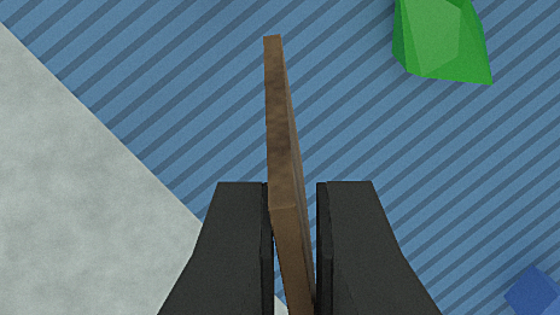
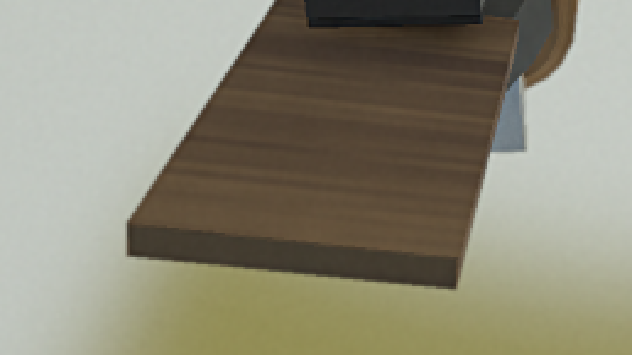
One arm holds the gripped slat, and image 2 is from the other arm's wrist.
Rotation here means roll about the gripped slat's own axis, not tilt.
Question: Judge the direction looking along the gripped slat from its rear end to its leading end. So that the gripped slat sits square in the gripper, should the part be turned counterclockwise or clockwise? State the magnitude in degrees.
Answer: Clockwise, 8 deg
